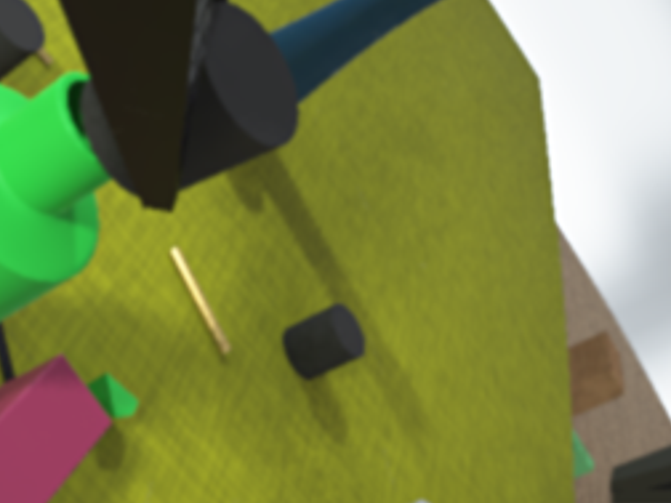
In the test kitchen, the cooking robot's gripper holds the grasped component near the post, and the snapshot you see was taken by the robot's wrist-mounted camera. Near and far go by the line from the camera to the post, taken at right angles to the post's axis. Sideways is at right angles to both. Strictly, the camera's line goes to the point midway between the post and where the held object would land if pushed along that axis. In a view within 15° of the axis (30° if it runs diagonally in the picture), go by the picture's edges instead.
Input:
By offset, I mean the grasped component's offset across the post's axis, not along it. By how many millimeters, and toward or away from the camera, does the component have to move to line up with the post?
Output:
3 mm toward the camera.
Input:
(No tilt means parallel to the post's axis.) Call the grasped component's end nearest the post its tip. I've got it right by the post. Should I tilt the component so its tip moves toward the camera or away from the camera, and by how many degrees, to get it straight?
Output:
Tip toward the camera, 7°
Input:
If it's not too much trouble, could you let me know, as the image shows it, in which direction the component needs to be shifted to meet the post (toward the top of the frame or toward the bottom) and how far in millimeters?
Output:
Toward the top of the frame, 5 mm
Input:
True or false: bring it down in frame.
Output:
False
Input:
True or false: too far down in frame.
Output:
True
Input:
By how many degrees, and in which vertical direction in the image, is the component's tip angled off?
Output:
5° up
